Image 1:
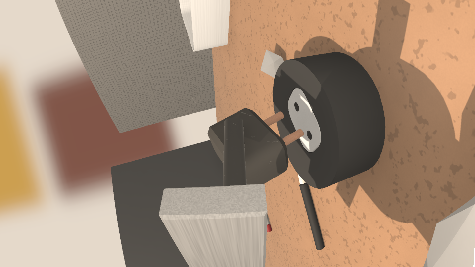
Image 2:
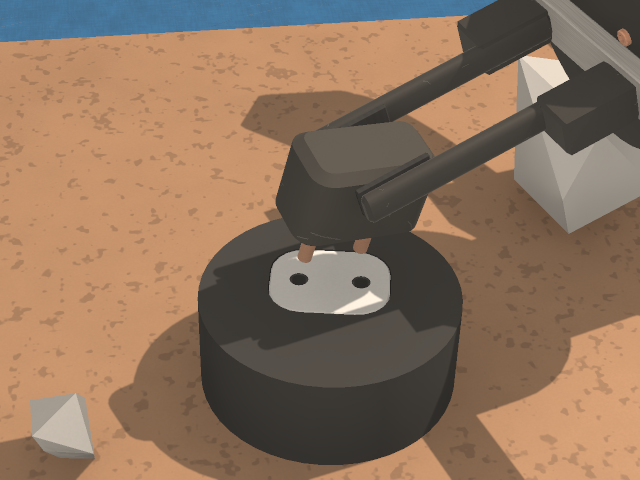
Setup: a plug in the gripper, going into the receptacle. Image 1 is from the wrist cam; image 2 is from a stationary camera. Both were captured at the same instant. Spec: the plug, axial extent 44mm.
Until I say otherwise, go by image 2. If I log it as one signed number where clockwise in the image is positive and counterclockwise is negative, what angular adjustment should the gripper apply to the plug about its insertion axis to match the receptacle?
28°
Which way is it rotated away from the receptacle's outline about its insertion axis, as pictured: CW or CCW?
CCW
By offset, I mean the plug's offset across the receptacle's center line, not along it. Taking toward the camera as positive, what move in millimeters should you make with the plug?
2.6 mm
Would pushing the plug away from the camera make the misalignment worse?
Yes
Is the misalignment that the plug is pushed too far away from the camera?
Yes
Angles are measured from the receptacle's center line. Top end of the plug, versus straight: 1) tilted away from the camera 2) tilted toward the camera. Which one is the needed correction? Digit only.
1
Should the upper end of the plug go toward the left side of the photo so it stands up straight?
Yes
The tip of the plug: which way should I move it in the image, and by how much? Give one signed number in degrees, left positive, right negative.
-12°
